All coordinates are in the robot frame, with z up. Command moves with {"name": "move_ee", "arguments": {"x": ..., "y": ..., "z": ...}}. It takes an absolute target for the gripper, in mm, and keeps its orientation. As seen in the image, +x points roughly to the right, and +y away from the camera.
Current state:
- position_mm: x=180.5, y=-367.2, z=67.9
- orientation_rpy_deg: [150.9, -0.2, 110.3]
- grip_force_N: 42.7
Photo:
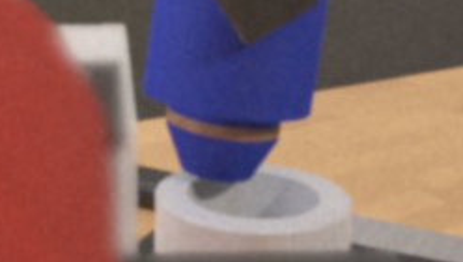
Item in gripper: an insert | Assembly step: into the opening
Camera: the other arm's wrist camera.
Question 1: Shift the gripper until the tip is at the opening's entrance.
{"name": "move_ee", "arguments": {"x": 189.0, "y": -377.3, "z": 66.8}}

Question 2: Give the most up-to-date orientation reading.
[150.9, -0.2, 110.3]
